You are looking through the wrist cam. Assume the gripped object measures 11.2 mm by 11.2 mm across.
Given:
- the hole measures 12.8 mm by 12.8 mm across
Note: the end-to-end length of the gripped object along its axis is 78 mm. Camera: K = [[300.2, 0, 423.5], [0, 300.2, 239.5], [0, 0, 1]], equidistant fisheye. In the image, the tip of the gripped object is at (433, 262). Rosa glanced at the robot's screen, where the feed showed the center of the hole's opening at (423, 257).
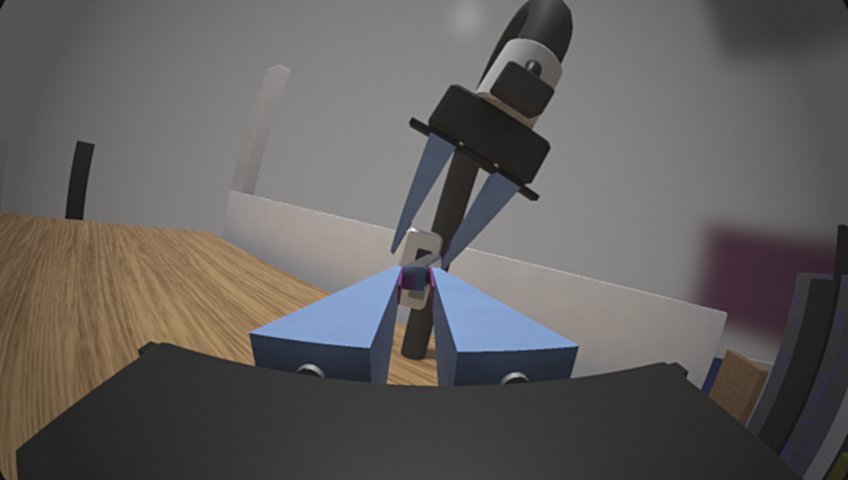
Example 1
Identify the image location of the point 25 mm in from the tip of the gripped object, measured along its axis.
(428, 266)
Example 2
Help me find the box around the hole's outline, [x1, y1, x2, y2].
[413, 247, 433, 266]
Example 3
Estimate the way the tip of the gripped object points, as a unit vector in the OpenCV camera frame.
[0.15, -0.02, 0.99]
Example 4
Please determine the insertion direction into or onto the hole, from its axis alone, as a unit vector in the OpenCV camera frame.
[-0.02, -0.06, 1.00]
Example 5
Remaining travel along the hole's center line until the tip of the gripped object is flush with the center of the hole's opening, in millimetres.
Hard to tell from nearly end-on: probably 22 to 47 mm. A side view would help.
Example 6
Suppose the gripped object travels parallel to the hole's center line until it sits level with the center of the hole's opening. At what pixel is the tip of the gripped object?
(432, 258)
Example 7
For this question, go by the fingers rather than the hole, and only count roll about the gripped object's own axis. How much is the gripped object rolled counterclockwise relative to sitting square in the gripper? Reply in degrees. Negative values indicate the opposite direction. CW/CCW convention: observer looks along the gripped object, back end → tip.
-0.1
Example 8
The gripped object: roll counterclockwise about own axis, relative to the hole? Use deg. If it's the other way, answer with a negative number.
+12.3
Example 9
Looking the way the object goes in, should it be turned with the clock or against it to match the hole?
With it
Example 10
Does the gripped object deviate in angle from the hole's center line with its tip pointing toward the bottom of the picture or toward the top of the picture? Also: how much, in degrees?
2.1° down
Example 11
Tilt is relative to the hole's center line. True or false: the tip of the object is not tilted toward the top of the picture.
True
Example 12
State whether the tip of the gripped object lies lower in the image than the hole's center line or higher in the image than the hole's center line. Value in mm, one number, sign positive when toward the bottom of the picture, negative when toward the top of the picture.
+0.7
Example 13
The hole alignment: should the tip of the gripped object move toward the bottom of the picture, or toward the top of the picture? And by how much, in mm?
0.7 mm up
